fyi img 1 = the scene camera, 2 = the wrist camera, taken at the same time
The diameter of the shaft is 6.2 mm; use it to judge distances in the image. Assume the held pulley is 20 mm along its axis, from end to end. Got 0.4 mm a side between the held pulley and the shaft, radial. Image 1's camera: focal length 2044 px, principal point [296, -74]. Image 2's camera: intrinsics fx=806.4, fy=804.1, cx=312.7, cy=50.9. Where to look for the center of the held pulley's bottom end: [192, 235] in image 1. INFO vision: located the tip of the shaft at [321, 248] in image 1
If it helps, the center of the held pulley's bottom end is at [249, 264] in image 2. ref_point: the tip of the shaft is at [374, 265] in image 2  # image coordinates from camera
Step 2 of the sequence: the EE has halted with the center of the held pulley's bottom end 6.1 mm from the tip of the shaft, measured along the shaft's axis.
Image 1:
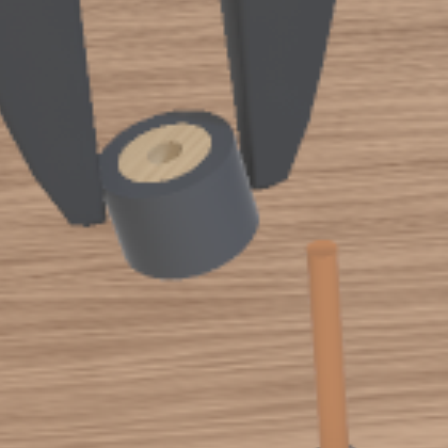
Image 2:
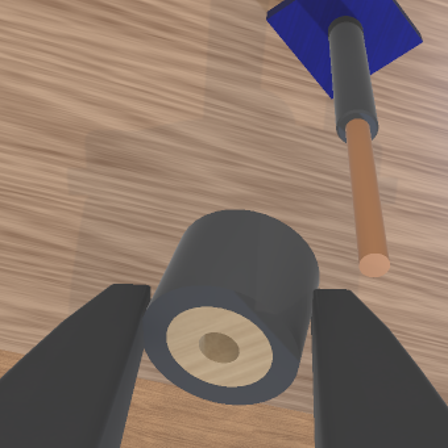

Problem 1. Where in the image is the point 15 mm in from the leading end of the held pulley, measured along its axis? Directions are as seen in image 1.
[171, 174]

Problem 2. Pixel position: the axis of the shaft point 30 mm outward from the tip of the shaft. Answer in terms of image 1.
[313, 114]

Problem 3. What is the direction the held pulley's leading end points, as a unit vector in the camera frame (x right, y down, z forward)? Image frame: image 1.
[0.23, 0.85, 0.47]

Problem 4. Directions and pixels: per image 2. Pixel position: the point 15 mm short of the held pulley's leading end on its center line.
[227, 324]

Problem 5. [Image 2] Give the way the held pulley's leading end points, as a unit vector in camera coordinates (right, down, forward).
[0.18, -0.45, 0.87]

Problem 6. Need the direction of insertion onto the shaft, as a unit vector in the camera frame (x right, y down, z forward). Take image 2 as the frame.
[-0.02, -0.45, 0.90]

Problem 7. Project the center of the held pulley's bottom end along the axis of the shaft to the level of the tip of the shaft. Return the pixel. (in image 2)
[250, 243]

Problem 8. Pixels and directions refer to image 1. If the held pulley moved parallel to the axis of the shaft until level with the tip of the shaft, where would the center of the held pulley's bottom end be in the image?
[194, 262]

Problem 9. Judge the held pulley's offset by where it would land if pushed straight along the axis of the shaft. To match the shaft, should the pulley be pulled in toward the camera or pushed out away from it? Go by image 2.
Pushed out

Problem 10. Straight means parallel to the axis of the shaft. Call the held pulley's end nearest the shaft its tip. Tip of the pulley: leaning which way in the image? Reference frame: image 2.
Right

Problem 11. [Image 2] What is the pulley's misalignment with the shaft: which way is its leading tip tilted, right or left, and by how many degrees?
Right, 11 degrees

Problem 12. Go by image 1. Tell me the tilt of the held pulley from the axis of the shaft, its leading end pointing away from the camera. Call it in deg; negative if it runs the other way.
4

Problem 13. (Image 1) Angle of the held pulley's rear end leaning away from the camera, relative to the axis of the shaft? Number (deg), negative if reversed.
-4
